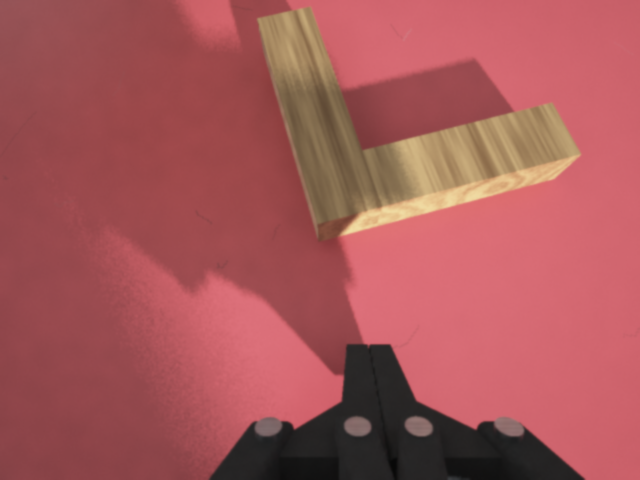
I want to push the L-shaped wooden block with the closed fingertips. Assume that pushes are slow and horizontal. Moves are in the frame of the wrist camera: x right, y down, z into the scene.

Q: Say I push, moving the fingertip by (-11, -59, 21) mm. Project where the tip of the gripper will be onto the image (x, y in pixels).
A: (324, 153)

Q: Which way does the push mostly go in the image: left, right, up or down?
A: up

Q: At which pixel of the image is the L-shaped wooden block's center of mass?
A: (377, 138)

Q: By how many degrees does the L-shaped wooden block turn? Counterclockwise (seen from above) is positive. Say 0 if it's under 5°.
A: -28

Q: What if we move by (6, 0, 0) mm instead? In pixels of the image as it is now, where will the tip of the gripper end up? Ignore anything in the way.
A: (390, 371)

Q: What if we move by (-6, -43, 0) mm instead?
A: (344, 200)
